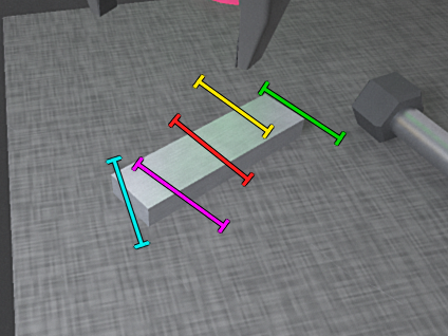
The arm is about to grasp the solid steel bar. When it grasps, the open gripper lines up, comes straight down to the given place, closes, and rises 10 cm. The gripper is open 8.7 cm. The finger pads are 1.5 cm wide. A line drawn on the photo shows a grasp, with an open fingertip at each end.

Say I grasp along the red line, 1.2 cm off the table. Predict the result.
It's held firmly, and lifts cleanly.
